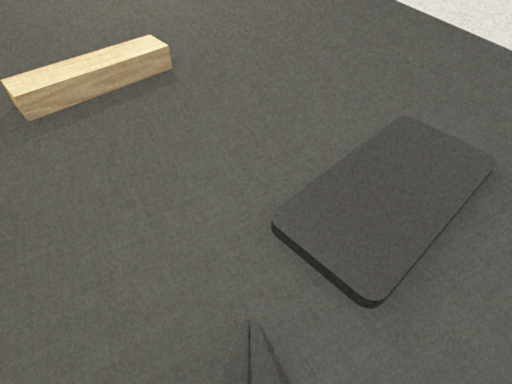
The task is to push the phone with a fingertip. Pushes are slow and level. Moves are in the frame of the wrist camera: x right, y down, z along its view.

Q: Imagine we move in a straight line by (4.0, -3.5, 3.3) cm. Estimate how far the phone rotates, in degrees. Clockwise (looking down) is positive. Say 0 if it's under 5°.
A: 0
